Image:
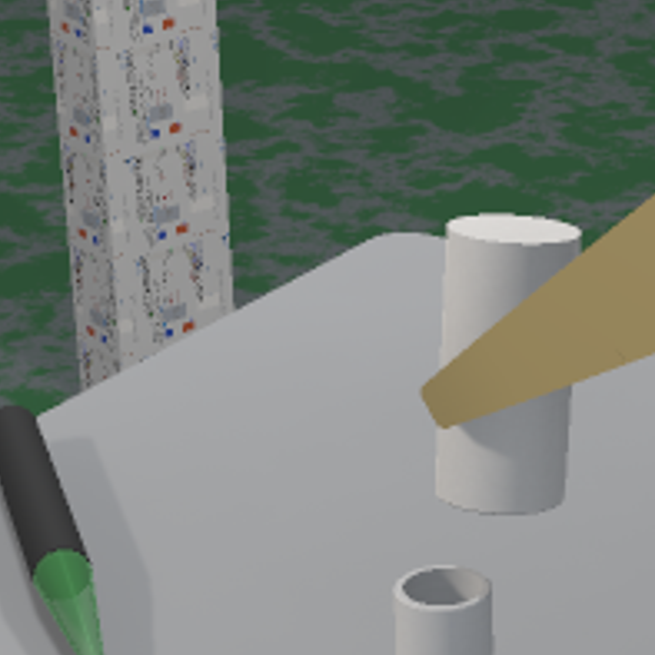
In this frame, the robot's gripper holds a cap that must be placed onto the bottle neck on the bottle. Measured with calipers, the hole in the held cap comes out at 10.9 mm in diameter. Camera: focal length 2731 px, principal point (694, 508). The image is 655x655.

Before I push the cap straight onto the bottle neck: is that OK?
Not yet. Tilt the cap's tail end 4° left and 8° toward the camera, pivoting on its leading end. Shift the cap 0.0063 m left and 0.0129 m toward the camera. Then slide it straight on.
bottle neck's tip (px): (443, 586)
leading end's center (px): (499, 495)
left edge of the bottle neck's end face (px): (394, 587)
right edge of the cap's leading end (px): (564, 498)
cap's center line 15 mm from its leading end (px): (506, 364)
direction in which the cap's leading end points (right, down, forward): [-0.07, 0.95, 0.30]
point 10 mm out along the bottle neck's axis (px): (441, 502)
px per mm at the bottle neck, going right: 9.4
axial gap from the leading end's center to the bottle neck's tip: 0.0044 m
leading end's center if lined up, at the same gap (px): (442, 550)
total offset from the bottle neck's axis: 0.0144 m
